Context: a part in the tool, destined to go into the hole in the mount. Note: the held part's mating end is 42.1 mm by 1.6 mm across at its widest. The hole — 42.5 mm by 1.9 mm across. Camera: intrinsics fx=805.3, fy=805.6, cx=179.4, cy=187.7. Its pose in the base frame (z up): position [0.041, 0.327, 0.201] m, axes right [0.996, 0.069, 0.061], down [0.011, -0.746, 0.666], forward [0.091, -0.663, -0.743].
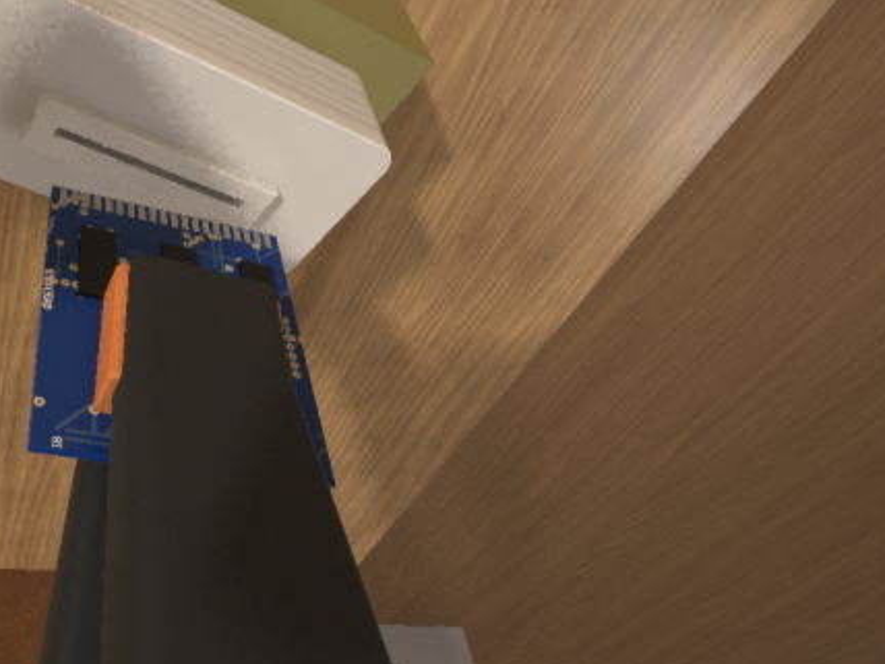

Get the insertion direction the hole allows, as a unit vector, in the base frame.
[0.00, 0.00, -1.00]
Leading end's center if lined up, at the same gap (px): [157, 231]
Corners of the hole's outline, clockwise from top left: [57, 127], [245, 203], [240, 209], [53, 135]
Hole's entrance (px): [153, 170]
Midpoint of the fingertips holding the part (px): [179, 322]

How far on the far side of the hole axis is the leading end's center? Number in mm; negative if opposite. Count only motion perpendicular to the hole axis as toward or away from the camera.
-4.2
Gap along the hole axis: 17.0 mm
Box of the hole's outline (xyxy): [53, 127, 245, 209]
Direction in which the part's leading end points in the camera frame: [-0.07, -0.62, 0.78]
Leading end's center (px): [167, 214]

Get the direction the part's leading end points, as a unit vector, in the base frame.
[0.00, -0.06, -1.00]
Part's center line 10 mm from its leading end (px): [170, 252]
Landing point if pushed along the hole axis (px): [162, 153]

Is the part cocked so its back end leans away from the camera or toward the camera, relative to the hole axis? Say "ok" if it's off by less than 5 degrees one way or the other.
ok

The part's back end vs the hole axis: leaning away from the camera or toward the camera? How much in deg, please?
3 degrees toward

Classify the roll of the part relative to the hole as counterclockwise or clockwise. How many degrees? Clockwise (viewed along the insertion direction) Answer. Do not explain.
11 degrees counterclockwise

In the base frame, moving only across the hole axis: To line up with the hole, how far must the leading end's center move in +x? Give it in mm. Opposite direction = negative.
-1.6
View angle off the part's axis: 41 degrees
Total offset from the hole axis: 4.7 mm
